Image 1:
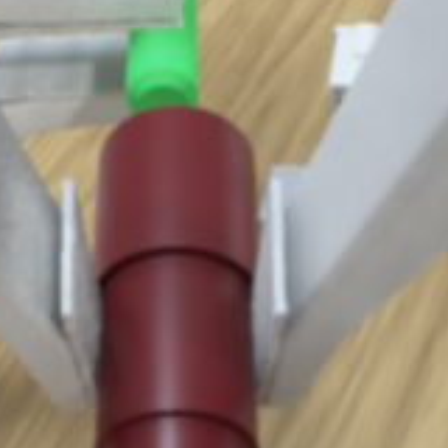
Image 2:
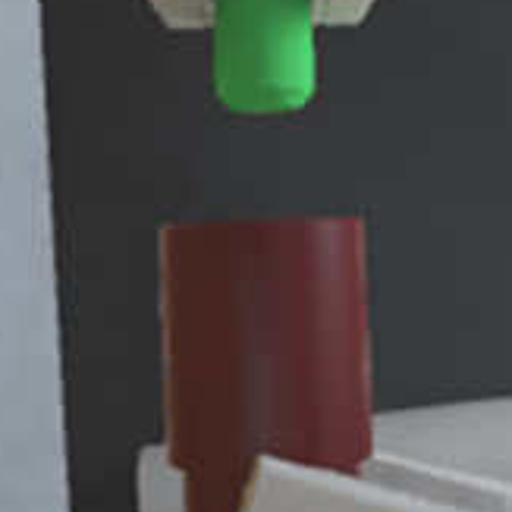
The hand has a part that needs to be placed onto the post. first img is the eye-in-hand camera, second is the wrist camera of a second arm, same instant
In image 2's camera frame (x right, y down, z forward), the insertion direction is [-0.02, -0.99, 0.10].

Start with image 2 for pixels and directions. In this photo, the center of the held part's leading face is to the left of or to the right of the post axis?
left

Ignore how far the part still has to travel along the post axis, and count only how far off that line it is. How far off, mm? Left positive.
1 mm

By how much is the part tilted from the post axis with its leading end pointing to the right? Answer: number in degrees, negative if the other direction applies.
-1

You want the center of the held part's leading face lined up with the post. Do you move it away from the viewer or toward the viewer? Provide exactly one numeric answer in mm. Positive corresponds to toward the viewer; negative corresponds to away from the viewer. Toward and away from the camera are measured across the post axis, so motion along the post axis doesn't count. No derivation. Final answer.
2

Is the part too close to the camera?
No.
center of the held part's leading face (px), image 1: (177, 169)
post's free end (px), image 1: (163, 106)
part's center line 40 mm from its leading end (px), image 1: (177, 409)
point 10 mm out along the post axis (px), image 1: (163, 156)
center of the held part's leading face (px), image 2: (261, 221)
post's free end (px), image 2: (264, 108)
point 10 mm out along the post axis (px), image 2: (266, 201)
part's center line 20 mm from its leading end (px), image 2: (269, 410)
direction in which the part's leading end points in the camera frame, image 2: [-0.04, -0.99, 0.11]
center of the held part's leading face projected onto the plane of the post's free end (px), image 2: (259, 110)
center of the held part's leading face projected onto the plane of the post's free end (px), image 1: (176, 108)

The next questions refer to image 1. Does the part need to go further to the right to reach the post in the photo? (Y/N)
N

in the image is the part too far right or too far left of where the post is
too far right

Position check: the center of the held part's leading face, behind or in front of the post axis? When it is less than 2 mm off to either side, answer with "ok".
ok

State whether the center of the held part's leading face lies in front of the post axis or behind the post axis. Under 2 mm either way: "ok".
ok
